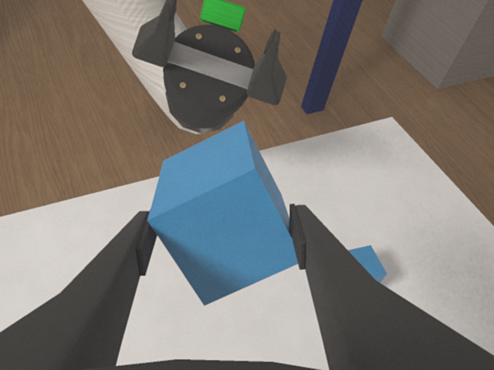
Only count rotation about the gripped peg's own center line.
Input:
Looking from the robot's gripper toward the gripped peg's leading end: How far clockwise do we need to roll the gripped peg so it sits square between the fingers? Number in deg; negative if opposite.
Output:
+25
